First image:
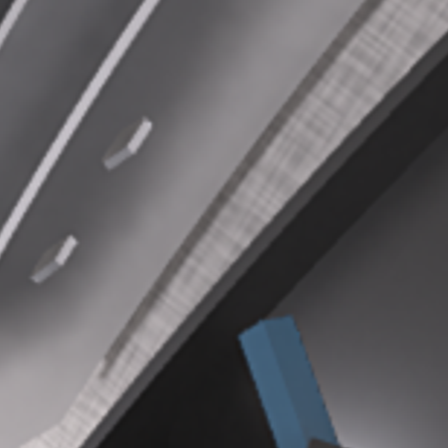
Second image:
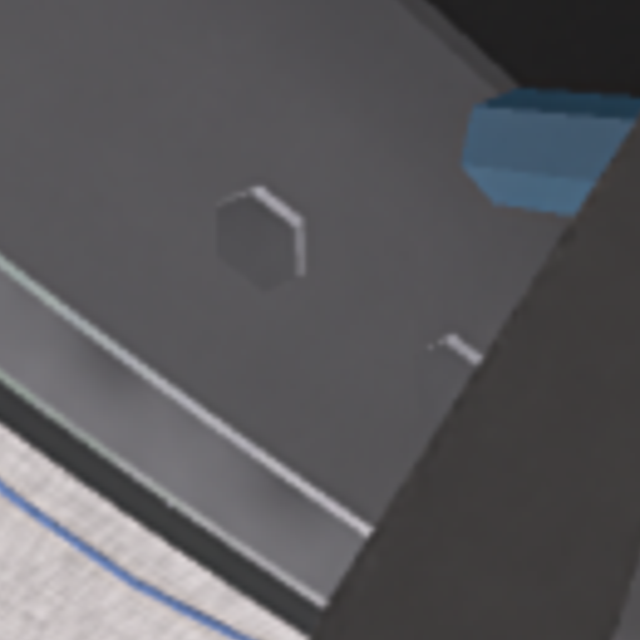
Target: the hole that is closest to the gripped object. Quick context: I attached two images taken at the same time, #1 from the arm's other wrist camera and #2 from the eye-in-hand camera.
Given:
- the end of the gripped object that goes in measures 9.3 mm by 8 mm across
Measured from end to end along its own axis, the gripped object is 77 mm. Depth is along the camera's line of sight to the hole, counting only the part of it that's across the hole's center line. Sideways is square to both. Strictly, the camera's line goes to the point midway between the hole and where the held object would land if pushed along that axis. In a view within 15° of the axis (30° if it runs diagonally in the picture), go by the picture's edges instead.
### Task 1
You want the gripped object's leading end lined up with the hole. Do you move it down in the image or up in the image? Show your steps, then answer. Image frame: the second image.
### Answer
Tip at (503, 145), hole at (261, 238)
Gap along the axis ≈ 36.1 mm
Pushed straight in, it lands at (285, 301)
Its miss has a component of 65.4 px down in the image
Scale that way ≈ 10.82 px/mm
Offset = 65.4 / 10.82 = 6.0 mm
Answer: Up
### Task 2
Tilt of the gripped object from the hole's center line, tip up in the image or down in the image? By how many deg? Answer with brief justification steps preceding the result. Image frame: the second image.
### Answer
Tip at (503, 145)
10 mm back along its center line: (587, 155)
If it were straight, that would be at (578, 92)
The difference has a component of 55.7 px down in the image
At about 13.32 px/mm, that's 55.7 / 13.32 = 4.2 mm
Its back end leans asin(4.2 / 10) = 25° that way, so its tip points up in the image
Answer: 25 degrees up
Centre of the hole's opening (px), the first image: (127, 142)
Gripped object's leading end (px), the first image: (267, 328)
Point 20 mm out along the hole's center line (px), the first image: (219, 226)
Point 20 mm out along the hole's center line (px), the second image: (369, 153)
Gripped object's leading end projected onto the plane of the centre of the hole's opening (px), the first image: (96, 171)
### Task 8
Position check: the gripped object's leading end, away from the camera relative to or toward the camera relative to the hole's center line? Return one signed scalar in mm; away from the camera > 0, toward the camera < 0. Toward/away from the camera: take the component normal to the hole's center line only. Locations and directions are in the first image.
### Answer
-1.4
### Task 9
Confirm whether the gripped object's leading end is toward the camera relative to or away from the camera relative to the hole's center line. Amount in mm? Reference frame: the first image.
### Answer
1.4 mm toward
